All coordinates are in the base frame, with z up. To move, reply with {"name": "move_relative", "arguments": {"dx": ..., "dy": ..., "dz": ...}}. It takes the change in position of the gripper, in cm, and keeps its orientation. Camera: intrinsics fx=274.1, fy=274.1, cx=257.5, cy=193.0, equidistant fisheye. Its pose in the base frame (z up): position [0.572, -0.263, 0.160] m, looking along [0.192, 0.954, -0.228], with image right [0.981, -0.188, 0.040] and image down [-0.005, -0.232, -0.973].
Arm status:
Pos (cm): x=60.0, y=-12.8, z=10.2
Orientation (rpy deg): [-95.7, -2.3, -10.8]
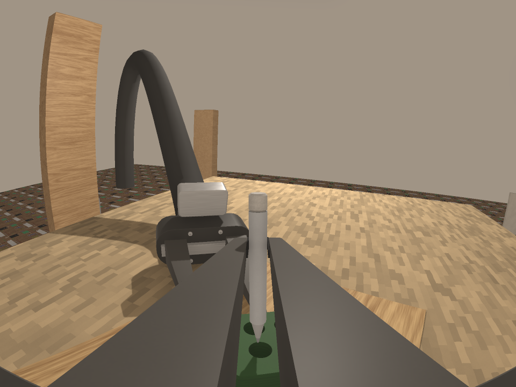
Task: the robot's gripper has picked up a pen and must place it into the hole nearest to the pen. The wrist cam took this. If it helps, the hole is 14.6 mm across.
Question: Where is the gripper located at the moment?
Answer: x=60.0, y=-12.8, z=10.2
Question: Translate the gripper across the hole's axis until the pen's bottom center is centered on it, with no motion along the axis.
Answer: {"name": "move_relative", "arguments": {"dx": 0.1, "dy": -0.3, "dz": 0.0}}
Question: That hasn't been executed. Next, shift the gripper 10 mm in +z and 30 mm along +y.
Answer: {"name": "move_relative", "arguments": {"dx": 0.0, "dy": 3.0, "dz": 1.0}}
